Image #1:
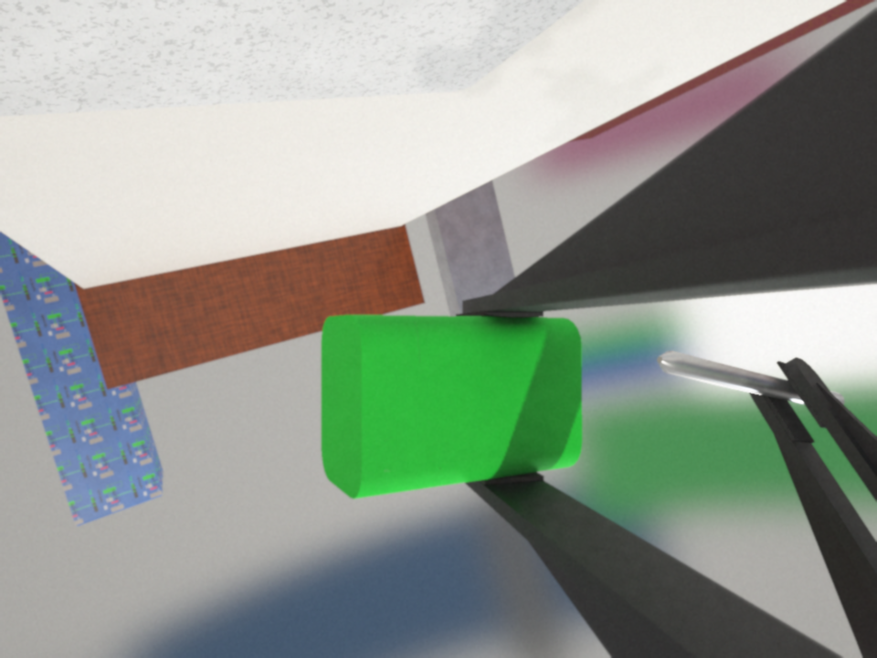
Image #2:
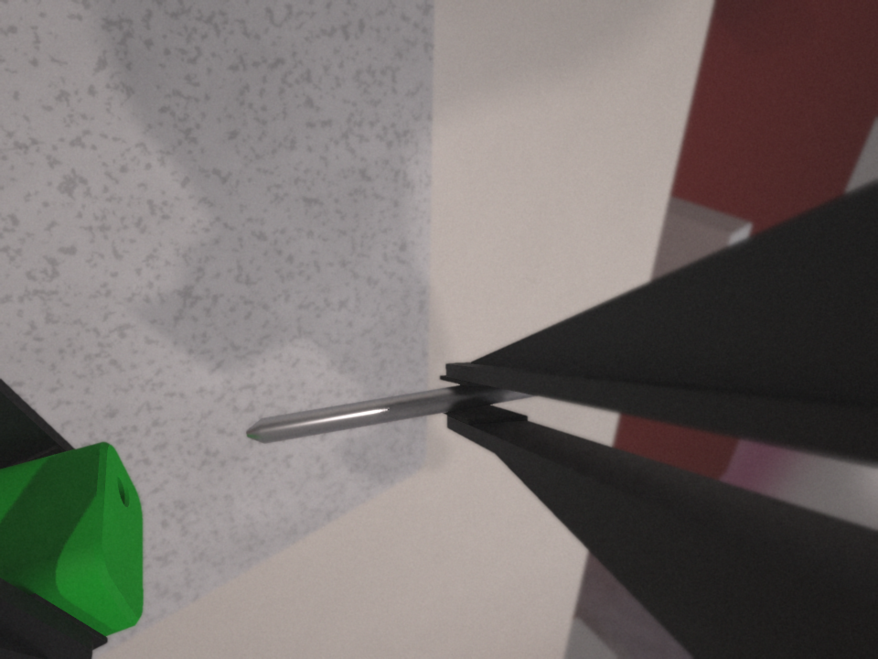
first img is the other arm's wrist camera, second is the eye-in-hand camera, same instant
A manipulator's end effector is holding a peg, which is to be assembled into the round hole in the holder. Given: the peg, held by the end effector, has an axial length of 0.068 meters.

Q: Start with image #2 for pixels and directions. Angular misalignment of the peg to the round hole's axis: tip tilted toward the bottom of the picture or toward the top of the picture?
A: Up
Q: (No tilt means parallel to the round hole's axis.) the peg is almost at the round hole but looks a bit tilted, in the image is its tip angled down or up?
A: its tip is angled up.
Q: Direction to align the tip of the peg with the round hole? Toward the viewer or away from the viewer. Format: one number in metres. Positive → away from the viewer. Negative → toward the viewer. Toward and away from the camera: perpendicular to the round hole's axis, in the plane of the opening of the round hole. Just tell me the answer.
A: 0.006
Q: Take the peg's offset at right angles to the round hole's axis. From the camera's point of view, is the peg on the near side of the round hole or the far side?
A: The near side.
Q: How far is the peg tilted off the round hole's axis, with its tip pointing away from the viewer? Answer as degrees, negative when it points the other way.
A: 9
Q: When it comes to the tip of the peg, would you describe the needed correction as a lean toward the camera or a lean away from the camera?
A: Toward
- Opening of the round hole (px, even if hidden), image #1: (552, 352)
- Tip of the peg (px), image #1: (659, 359)
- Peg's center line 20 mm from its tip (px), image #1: (718, 373)
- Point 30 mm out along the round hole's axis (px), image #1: (650, 350)
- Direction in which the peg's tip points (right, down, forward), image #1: [-0.88, -0.19, -0.43]
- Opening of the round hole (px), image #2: (123, 489)
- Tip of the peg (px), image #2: (247, 433)
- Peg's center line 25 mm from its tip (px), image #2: (371, 412)
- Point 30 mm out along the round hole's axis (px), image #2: (278, 443)
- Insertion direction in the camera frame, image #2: [-0.92, 0.23, -0.32]
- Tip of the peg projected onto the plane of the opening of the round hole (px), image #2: (110, 473)
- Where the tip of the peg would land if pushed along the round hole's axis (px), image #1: (575, 362)
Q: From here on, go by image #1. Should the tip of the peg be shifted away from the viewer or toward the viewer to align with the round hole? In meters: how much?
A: 0.007 m away
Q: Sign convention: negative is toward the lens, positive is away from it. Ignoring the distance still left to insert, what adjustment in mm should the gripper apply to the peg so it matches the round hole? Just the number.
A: 7
